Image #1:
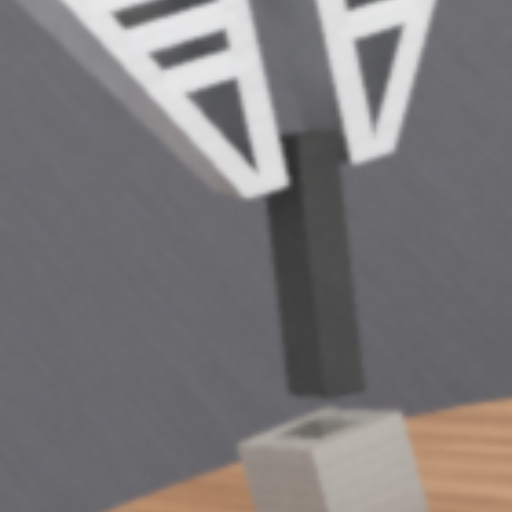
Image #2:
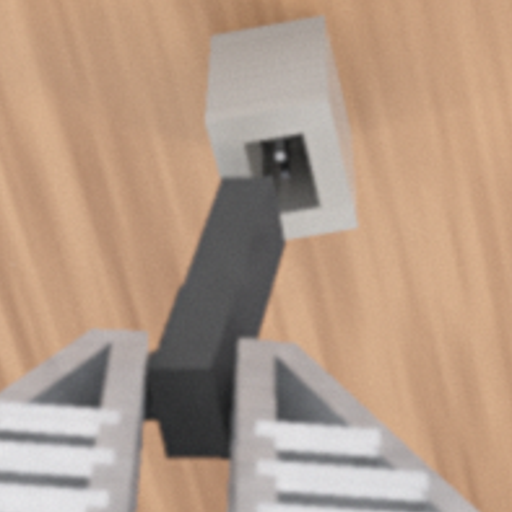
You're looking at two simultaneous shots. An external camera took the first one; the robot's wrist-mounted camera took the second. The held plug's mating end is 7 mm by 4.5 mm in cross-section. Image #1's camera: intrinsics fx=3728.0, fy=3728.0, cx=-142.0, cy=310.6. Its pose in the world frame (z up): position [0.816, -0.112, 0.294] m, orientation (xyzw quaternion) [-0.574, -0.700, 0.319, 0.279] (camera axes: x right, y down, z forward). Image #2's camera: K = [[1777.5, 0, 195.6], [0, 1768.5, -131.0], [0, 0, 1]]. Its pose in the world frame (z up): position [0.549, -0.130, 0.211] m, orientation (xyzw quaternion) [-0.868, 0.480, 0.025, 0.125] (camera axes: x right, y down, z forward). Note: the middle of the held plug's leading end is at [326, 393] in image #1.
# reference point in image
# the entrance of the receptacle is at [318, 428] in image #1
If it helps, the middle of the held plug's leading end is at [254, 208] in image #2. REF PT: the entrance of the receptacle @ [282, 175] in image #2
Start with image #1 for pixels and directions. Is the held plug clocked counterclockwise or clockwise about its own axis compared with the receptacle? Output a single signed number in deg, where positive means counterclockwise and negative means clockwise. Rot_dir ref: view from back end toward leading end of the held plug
-2.7
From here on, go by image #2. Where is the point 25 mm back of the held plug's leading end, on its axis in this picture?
[189, 410]
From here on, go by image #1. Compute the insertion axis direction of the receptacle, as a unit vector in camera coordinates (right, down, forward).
[0.28, 0.95, 0.15]
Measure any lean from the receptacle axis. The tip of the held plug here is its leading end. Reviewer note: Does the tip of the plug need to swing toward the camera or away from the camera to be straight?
The tip needs to swing 5.5° away from the camera.
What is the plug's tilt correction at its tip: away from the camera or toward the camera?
The tip needs 5.5° away from the camera.
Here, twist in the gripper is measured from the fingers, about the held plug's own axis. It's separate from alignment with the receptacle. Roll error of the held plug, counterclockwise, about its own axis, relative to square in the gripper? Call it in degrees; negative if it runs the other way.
13.8
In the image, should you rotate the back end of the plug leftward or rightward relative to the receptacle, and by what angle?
Leftward, 9.1°
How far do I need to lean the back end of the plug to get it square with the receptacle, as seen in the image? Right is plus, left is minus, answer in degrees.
-9.1°
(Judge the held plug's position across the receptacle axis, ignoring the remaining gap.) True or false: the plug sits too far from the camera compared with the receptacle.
True
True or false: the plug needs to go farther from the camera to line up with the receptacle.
False
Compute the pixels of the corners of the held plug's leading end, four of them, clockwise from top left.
[288, 395], [328, 389], [365, 391], [325, 398]
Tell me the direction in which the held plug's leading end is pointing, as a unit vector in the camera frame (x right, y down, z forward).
[0.12, 0.99, 0.07]
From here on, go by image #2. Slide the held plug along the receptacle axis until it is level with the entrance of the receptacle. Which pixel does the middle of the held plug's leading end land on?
[254, 191]
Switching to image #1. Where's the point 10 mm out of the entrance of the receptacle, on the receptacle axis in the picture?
[290, 330]
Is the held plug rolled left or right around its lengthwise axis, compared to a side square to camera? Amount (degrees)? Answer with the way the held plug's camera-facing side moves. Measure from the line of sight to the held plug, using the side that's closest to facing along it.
right, 30.3°
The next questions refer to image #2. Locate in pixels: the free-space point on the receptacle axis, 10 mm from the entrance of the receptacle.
[282, 243]
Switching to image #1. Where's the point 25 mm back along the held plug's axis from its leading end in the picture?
[297, 137]
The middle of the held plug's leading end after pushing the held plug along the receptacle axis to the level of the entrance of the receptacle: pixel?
[333, 418]
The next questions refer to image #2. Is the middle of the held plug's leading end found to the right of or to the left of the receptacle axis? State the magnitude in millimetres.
left, 2.4 mm
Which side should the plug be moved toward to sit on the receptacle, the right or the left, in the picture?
right
